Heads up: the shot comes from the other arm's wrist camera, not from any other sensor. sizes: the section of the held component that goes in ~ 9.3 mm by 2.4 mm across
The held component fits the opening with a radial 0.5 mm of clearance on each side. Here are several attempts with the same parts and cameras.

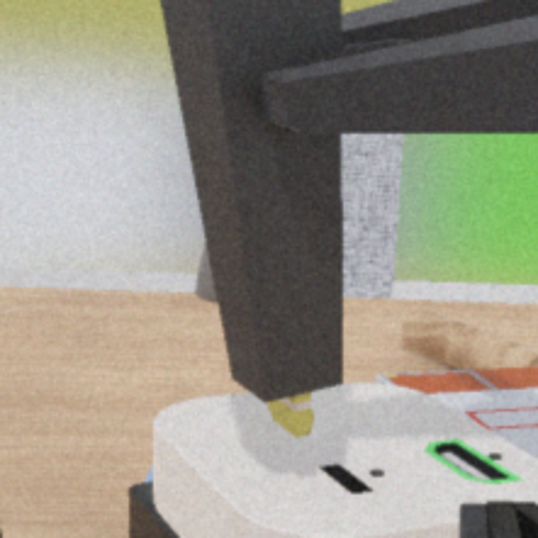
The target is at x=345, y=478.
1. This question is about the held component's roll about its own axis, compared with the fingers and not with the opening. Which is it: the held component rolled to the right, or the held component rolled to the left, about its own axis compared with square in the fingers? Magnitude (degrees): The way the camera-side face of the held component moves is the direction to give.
0.0 degrees
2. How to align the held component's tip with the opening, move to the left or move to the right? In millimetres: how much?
Right, 7.0 mm

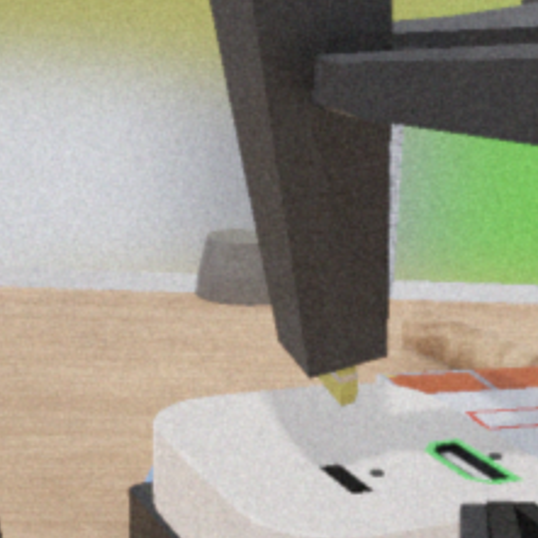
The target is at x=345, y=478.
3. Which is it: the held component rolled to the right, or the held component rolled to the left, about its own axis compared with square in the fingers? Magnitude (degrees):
Left, 4.1 degrees
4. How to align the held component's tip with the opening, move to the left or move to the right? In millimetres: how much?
Right, 1.7 mm

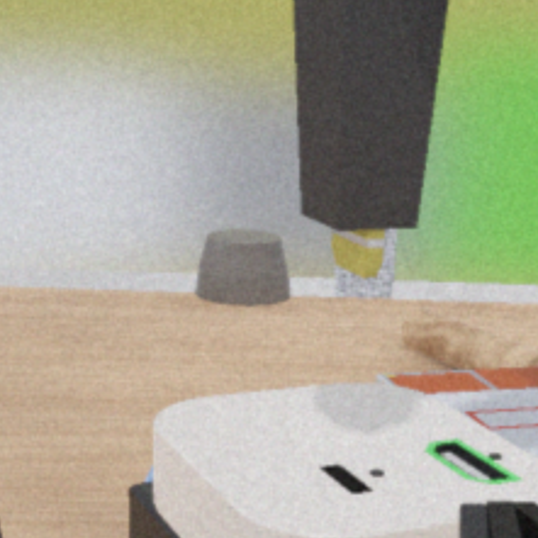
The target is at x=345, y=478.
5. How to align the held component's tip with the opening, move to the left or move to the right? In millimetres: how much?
0.0 mm
